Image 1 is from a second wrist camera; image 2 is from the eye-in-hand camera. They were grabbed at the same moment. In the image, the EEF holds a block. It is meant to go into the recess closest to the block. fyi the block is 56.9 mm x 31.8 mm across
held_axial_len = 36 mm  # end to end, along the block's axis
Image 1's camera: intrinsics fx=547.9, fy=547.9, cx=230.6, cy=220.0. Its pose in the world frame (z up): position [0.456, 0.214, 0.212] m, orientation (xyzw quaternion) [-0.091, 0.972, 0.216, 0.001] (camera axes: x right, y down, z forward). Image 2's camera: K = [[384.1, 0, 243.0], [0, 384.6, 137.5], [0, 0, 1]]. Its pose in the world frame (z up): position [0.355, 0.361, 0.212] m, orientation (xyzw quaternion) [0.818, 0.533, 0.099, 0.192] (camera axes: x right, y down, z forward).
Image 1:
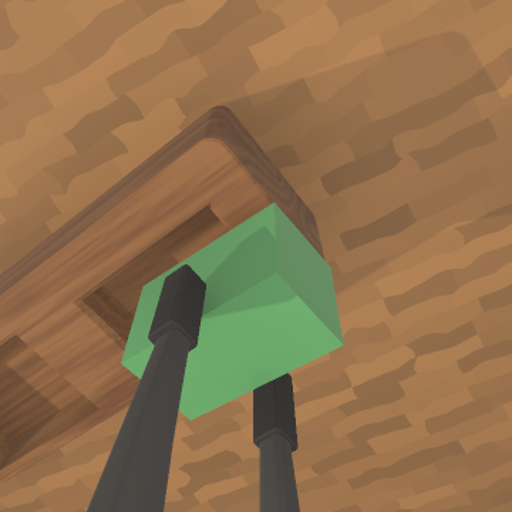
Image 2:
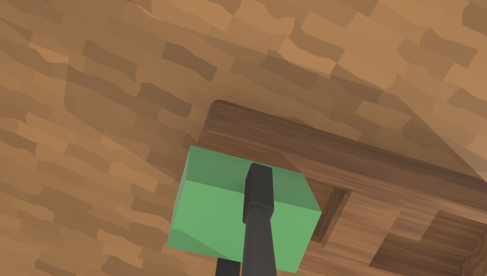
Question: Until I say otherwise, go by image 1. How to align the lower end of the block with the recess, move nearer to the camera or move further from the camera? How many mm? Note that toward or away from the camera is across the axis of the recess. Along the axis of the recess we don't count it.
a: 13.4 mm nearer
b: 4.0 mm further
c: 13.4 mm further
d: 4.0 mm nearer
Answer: c
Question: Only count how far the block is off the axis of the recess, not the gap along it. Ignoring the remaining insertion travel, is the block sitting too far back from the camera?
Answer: No.
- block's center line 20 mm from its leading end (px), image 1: (232, 317)
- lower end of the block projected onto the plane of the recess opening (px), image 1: (235, 270)
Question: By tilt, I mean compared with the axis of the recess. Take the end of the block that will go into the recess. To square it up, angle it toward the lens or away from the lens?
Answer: Away from the lens
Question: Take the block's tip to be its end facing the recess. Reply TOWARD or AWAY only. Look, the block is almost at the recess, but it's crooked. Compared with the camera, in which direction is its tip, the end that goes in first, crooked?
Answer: TOWARD
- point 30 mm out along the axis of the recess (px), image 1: (162, 346)
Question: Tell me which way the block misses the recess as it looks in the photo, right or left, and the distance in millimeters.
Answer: Right, 19.6 millimeters
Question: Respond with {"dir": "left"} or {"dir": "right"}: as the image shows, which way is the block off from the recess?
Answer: {"dir": "right"}
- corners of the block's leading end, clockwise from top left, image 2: (190, 145), (302, 173), (282, 226), (174, 202)
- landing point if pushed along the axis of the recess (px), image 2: (239, 183)
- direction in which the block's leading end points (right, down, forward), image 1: [0.05, -0.54, 0.84]
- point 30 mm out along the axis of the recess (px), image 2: (281, 242)
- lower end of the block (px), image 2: (238, 188)
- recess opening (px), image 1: (175, 293)
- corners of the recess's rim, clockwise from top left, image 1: (80, 303), (209, 210), (273, 284), (145, 365)
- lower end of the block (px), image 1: (234, 277)
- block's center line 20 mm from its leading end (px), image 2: (241, 209)
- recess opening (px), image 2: (278, 204)
